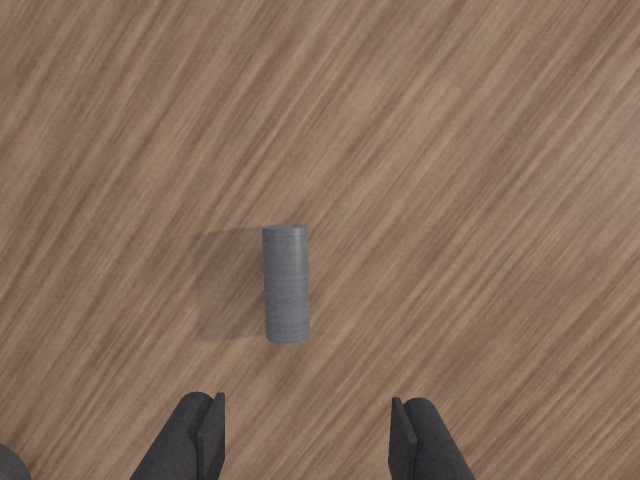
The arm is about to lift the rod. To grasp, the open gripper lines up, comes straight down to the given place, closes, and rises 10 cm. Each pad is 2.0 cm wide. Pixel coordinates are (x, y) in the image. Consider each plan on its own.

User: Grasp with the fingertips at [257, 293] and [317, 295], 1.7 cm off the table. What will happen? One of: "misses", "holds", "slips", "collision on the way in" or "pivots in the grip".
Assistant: holds

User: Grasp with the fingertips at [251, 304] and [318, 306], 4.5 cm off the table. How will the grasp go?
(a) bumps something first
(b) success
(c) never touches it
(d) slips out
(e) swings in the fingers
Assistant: c

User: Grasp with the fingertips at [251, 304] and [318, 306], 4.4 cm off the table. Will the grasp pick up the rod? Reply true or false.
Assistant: false

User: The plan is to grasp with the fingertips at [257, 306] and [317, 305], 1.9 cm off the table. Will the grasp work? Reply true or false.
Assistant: true

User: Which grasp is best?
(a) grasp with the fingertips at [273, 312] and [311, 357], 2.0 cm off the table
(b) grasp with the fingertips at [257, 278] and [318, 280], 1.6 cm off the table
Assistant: (b)

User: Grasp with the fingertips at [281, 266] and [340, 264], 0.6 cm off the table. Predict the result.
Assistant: A finger hits the rod on the way in.

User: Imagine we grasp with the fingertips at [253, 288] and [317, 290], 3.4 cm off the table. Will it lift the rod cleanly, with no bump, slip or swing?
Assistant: No.
